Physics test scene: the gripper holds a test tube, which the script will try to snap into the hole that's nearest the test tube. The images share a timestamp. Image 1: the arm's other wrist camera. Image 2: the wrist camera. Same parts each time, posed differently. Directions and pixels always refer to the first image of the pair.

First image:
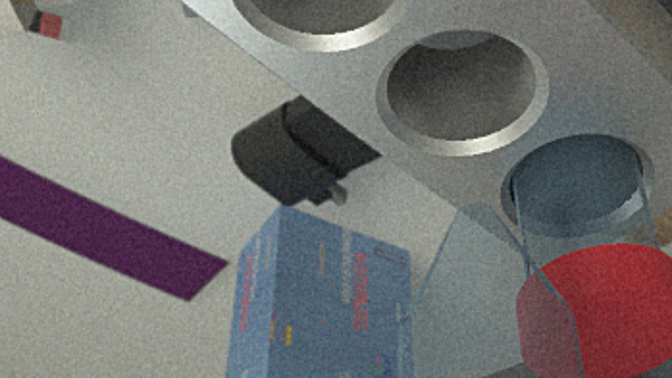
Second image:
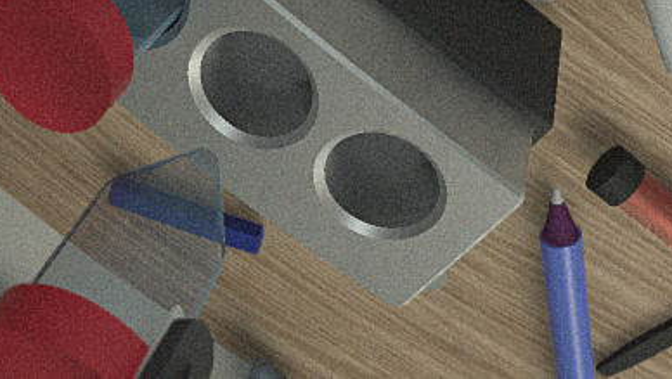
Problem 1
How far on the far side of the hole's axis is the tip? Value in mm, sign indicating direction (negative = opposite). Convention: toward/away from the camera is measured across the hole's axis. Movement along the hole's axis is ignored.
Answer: 0.0
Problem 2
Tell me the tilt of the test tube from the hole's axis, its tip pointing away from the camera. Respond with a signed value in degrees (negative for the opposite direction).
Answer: 0.0
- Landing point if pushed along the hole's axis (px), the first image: [462, 95]

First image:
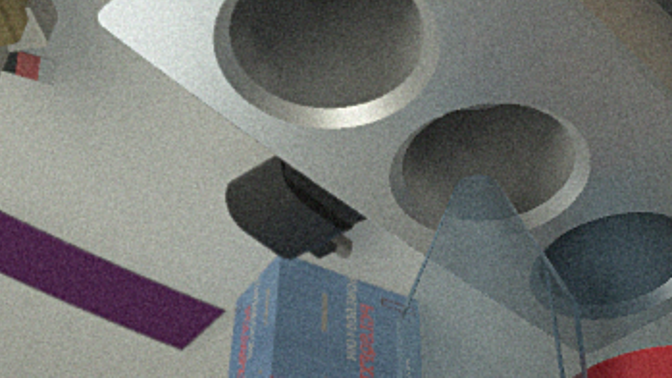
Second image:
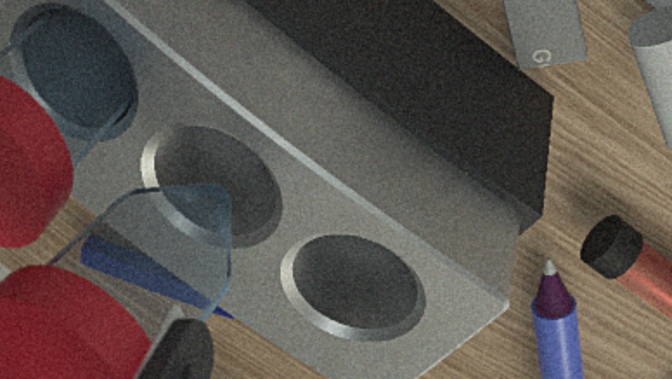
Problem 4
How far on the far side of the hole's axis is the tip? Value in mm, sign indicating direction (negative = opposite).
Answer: -0.7
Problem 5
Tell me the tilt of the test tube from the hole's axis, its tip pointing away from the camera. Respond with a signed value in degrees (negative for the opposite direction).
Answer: -9.9
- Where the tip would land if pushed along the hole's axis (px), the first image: [475, 174]

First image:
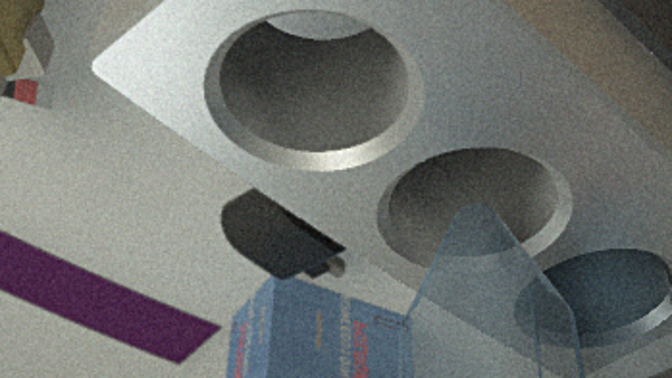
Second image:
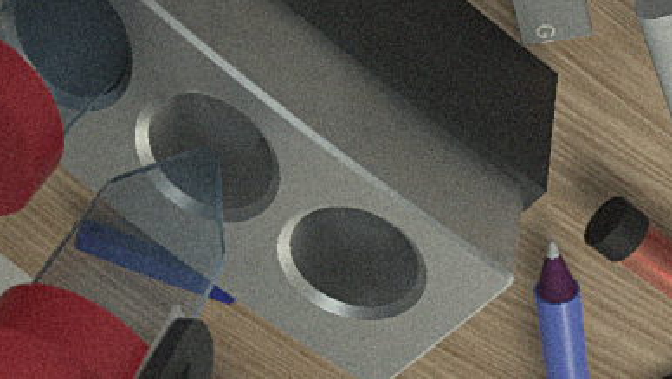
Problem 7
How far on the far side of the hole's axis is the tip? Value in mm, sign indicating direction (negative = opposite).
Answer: -0.2
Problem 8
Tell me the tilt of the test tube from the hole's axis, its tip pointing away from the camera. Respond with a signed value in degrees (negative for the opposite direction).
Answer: 0.0
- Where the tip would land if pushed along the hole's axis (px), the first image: [475, 213]

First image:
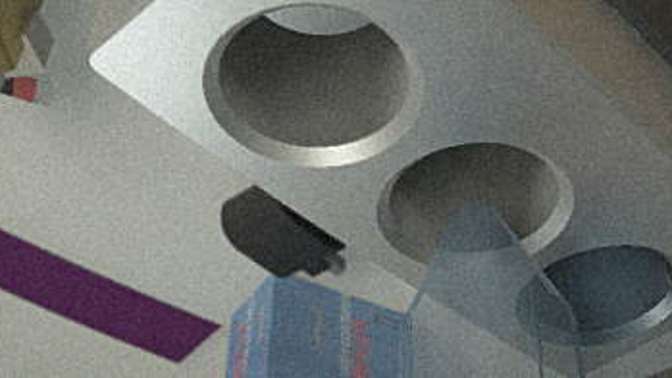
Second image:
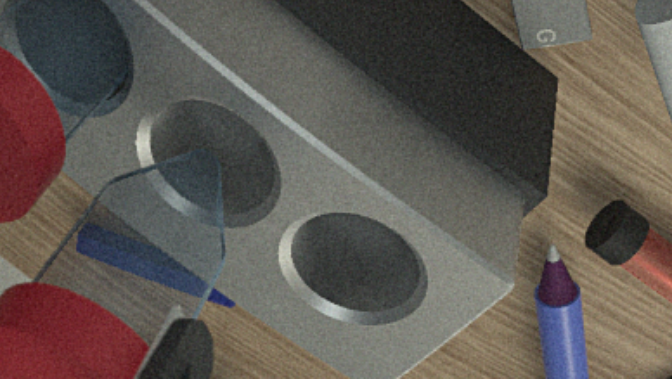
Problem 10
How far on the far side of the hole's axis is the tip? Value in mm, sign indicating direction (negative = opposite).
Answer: 0.7
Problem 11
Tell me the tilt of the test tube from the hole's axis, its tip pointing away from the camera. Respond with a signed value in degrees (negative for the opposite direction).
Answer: -0.3
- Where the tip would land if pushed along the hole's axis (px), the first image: [475, 213]
